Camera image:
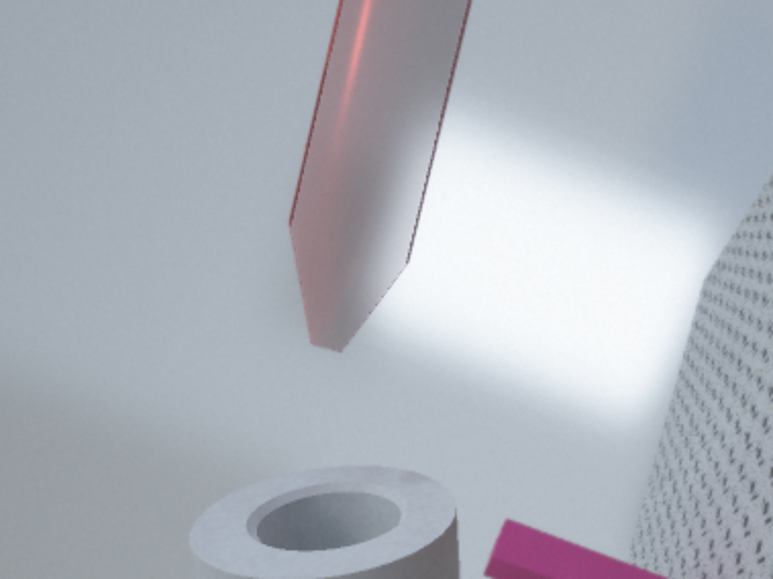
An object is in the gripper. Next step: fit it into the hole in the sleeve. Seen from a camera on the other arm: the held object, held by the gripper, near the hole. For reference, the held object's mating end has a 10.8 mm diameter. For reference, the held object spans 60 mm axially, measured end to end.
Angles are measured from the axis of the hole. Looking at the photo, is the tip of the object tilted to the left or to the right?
To the left.
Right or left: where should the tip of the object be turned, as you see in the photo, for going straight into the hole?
right
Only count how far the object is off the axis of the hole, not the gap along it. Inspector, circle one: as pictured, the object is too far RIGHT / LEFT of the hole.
Right
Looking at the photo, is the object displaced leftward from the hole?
No
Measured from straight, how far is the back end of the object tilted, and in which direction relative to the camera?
14°, away from the camera
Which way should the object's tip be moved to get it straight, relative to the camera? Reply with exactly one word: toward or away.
away
